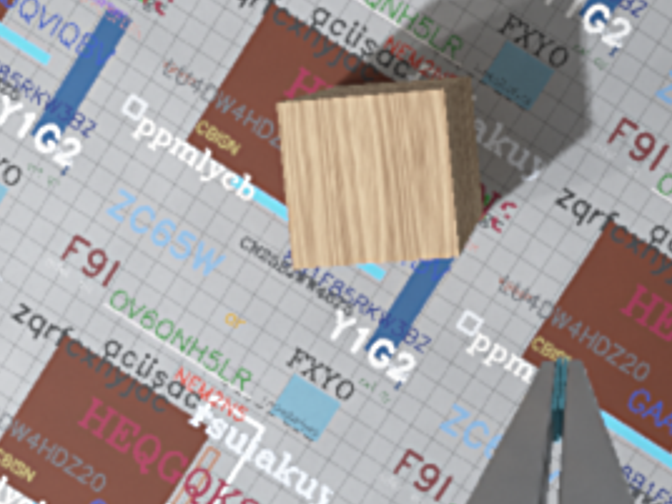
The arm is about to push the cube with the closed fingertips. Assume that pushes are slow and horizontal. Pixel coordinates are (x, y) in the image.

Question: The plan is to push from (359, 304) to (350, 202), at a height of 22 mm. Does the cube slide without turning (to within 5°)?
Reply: No.
